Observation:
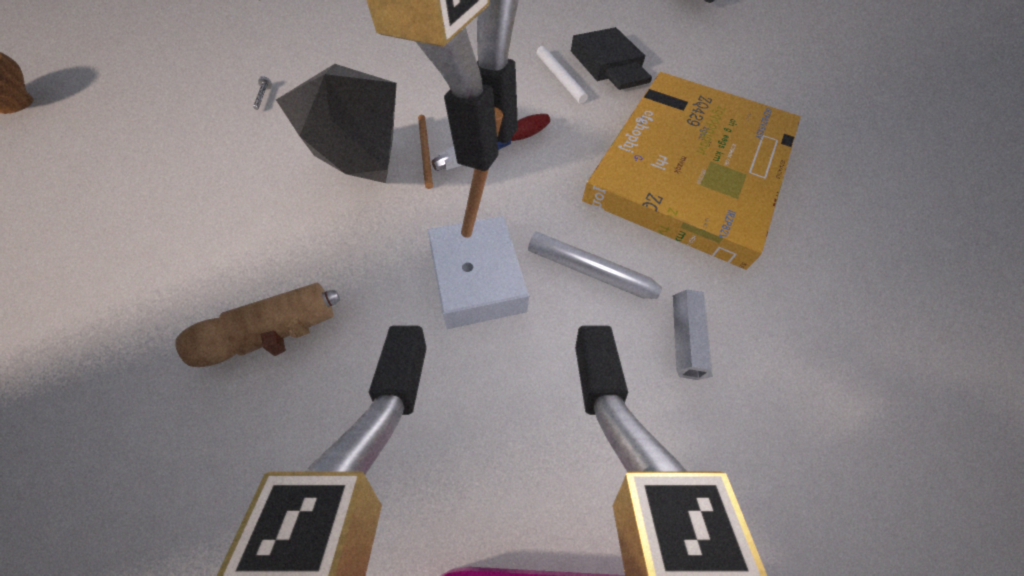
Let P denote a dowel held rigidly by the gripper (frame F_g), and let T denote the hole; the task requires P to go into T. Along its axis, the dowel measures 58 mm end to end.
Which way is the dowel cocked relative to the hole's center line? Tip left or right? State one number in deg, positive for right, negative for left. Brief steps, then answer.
Tip at (466, 233)
30 mm back along its center line: (478, 182)
If it were straight, that would be at (459, 173)
The difference has a component of 17.5 px right
At about 3.15 px/mm, that's 17.5 / 3.15 = 5.6 mm
Its top leans asin(5.6 / 30) = 11° that way, so its tip points left
So: -11

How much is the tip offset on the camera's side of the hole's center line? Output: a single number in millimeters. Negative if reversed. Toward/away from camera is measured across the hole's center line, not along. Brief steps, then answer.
Tip at (466, 233), hole at (467, 267)
Gap along the axis ≈ 17.5 mm
Pushed straight in, it lands at (469, 259)
Its miss has a component of 7.4 px farther from the camera
Scale that way ≈ 1.95 px/mm
Offset = 7.4 / 1.95 = 3.8 mm
So: -3.8

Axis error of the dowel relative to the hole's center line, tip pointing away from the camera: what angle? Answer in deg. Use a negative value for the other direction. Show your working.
Tip at (466, 233)
30 mm back along its center line: (478, 182)
If it were straight, that would be at (459, 173)
The difference has a component of 9.0 px closer to the camera
At about 2.23 px/mm, that's 9.0 / 2.23 = 4.0 mm
Its top leans asin(4.0 / 30) = 8° that way, so its tip points farther from the camera
So: 8

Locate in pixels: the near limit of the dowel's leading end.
(466, 238)

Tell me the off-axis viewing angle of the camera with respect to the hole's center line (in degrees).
34

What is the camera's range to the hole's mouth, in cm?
16.5 cm

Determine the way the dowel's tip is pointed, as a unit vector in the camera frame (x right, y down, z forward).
[-0.23, 0.41, 0.88]

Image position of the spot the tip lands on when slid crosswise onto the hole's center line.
(464, 241)
